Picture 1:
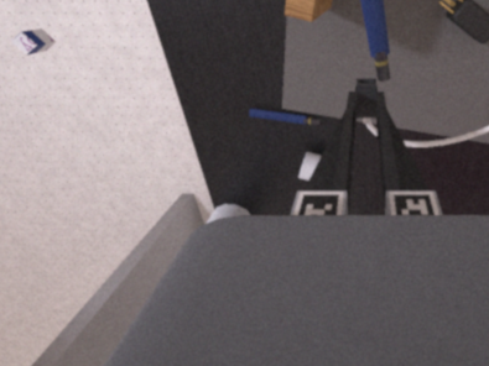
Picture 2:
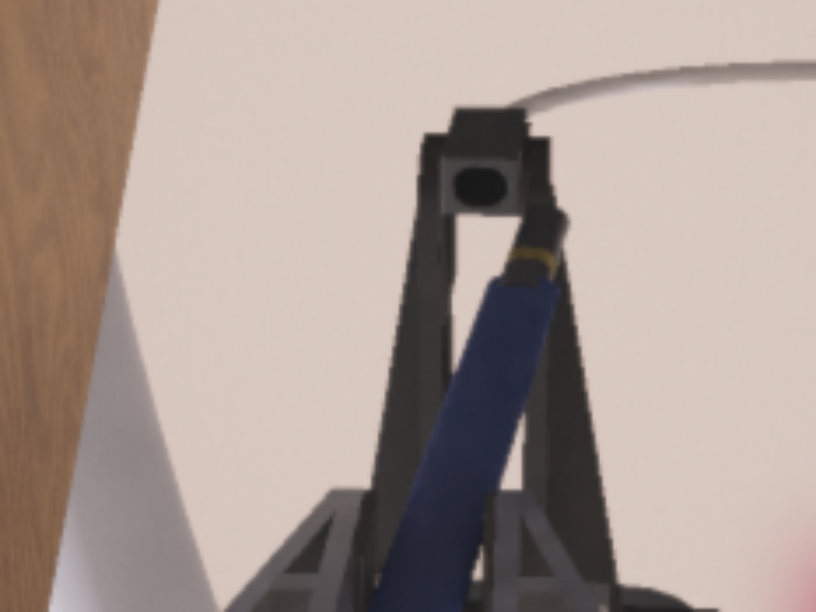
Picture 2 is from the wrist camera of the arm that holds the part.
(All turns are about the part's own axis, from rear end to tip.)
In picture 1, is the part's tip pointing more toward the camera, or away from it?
Away
